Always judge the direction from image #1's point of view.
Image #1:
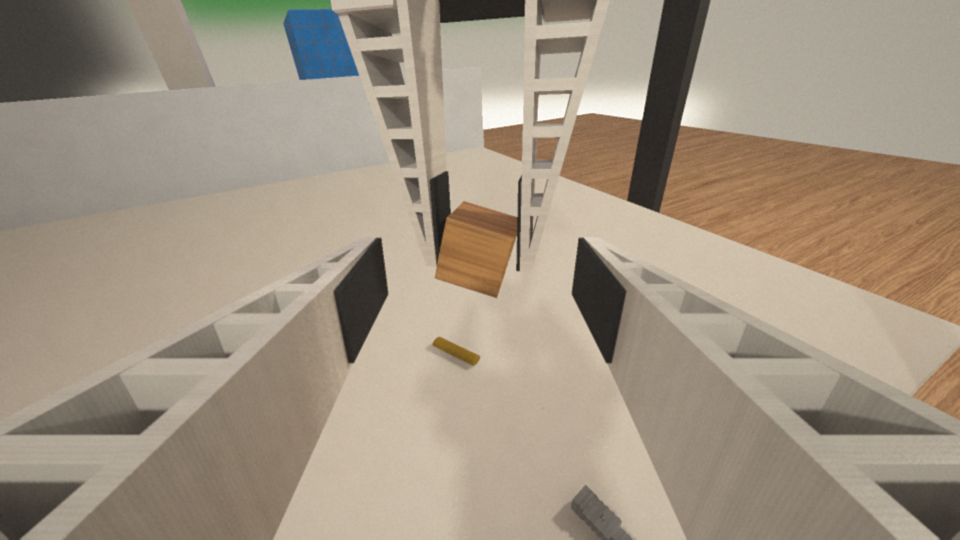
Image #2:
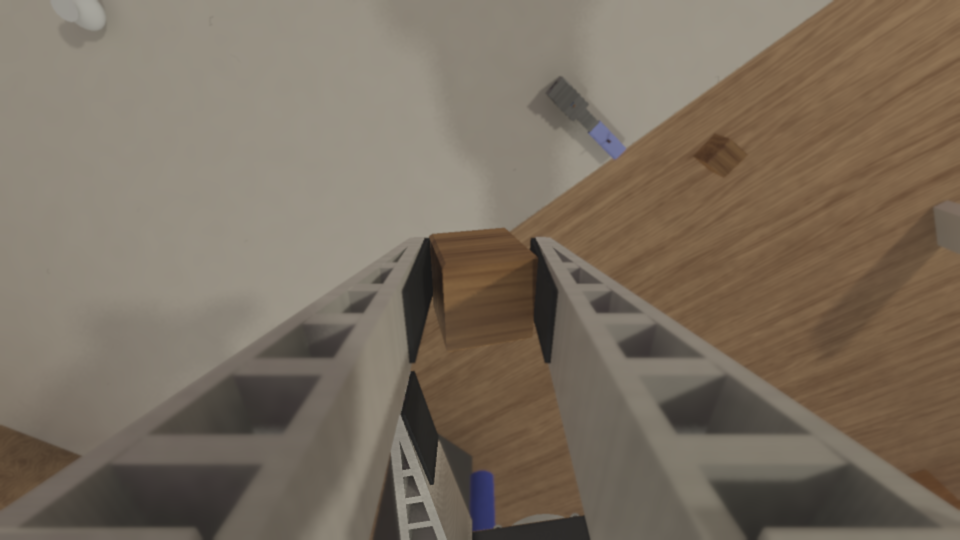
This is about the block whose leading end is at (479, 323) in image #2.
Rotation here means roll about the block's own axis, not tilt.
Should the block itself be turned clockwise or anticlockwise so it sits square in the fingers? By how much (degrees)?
anticlockwise, 15 degrees
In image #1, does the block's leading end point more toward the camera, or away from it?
toward
